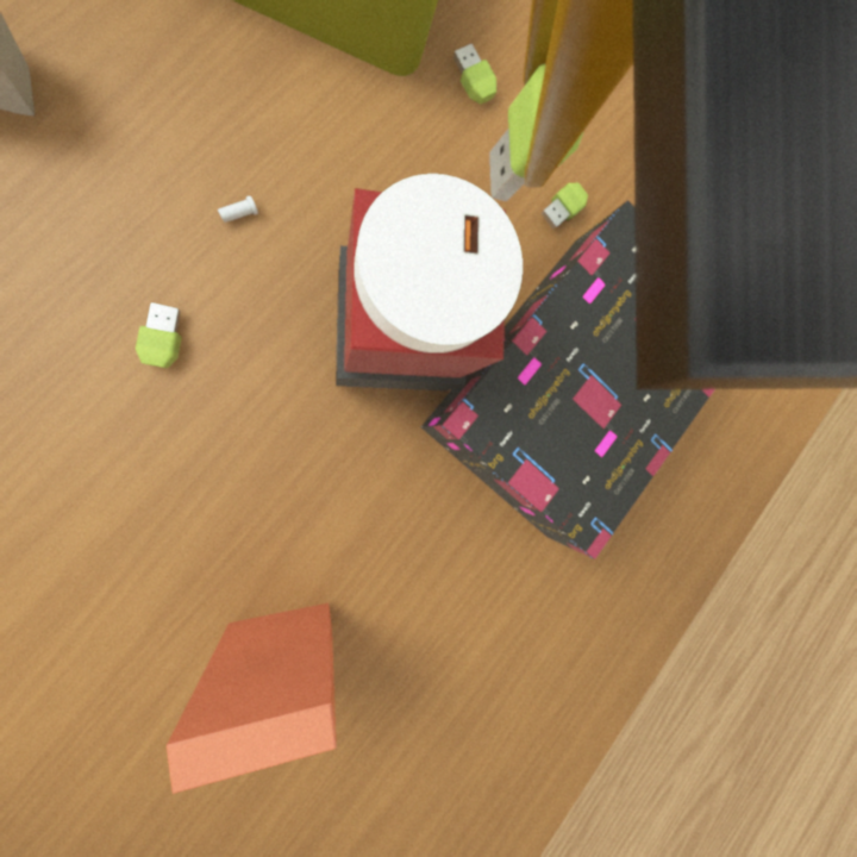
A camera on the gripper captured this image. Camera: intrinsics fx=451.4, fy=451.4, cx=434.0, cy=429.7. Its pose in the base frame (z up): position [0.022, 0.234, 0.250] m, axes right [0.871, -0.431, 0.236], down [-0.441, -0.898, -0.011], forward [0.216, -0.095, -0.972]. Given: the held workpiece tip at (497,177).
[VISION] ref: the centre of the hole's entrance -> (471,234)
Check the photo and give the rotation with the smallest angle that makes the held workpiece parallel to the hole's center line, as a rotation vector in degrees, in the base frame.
[0, -11, 0]

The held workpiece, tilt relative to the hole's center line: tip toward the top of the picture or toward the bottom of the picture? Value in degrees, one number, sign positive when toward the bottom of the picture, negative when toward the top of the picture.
4.5

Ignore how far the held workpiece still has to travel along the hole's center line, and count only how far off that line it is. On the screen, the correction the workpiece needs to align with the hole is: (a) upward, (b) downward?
(a) upward

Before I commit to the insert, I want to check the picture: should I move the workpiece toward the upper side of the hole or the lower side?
Move it toward the upper side in the picture.

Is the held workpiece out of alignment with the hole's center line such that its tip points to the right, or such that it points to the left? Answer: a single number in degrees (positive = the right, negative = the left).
-10.0

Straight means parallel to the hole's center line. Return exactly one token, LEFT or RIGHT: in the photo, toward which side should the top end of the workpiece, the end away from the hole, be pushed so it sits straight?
LEFT

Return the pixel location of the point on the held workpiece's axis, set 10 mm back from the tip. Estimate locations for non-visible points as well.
(520,151)

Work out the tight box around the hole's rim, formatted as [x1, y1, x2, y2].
[463, 214, 479, 254]

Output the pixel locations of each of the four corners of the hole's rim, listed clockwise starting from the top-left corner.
(464,214), (479,216), (478,254), (463,252)

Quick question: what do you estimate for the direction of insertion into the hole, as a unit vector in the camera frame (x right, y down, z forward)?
[-0.24, 0.01, 0.97]

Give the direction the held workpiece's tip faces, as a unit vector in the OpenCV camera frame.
[-0.40, 0.09, 0.91]

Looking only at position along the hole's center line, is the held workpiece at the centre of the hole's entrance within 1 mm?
No

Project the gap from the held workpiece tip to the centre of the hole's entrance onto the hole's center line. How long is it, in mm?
36.4 mm

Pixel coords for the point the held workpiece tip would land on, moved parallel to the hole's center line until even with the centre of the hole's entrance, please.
(456,239)

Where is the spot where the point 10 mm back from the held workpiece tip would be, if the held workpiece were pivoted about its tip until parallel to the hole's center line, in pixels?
(514,152)
